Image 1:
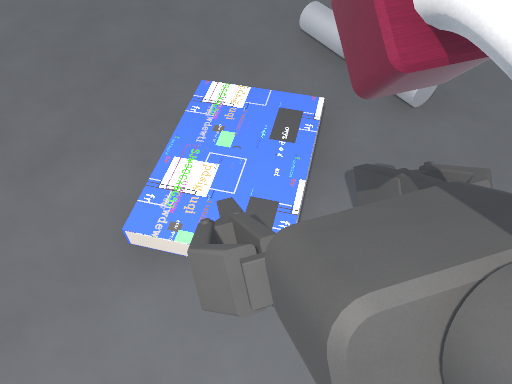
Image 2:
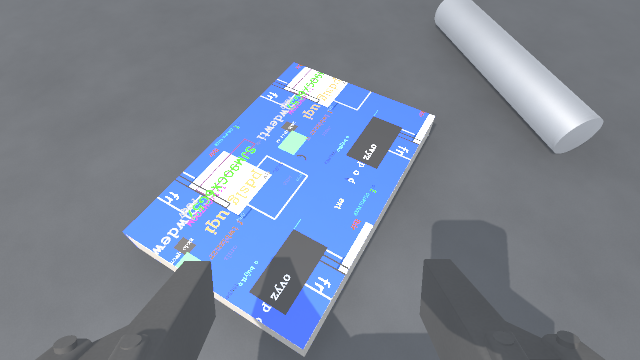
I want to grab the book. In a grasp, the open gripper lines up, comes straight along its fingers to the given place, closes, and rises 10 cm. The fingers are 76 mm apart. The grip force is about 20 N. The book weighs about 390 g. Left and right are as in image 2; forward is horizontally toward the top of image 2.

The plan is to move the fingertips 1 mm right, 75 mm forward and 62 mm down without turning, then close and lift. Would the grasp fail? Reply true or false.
true

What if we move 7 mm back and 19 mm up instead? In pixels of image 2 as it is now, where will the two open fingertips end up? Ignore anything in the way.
[195, 293] and [439, 291]

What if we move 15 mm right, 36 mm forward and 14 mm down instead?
[268, 221] and [435, 220]

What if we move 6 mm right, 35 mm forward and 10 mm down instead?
[246, 218] and [418, 217]

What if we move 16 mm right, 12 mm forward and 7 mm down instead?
[262, 266] and [451, 265]

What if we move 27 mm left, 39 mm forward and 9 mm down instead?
[173, 210] and [343, 209]

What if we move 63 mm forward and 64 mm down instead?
[256, 222] and [380, 222]

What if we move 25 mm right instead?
[281, 290] and [488, 288]

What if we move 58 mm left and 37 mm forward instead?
[90, 202] and [270, 201]
